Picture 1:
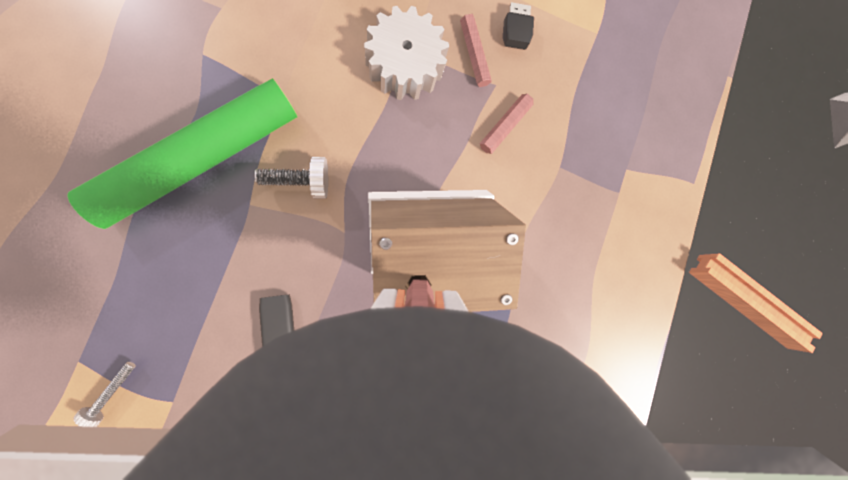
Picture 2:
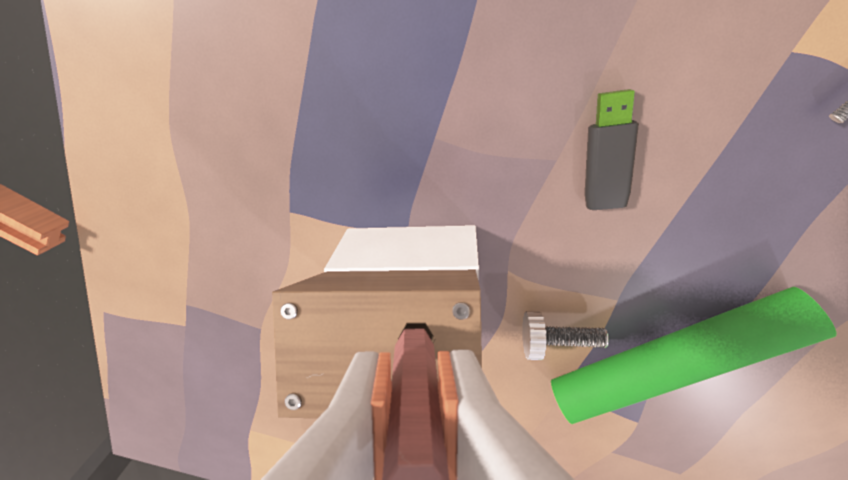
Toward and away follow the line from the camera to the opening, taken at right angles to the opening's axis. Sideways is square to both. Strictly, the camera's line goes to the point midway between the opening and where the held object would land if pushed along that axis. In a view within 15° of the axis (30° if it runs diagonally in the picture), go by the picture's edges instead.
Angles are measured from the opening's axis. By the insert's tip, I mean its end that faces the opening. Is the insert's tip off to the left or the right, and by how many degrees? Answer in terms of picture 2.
The left, 10°
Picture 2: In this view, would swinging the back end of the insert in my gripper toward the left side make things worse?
No
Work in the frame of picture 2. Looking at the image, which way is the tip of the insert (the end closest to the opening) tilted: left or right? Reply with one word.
left
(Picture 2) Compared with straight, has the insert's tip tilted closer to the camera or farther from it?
Closer to the camera.
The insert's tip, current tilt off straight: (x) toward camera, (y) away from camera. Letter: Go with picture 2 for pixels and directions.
x
